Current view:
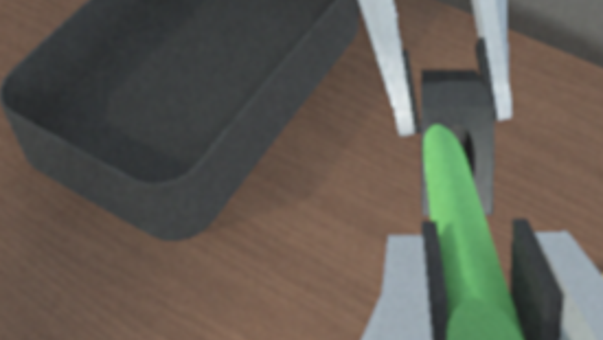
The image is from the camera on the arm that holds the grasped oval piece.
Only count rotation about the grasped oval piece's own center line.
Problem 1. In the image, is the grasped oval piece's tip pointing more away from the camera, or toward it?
away

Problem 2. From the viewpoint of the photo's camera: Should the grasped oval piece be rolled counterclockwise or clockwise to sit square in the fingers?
clockwise

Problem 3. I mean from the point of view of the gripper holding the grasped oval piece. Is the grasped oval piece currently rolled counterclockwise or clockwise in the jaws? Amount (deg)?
counterclockwise, 17°
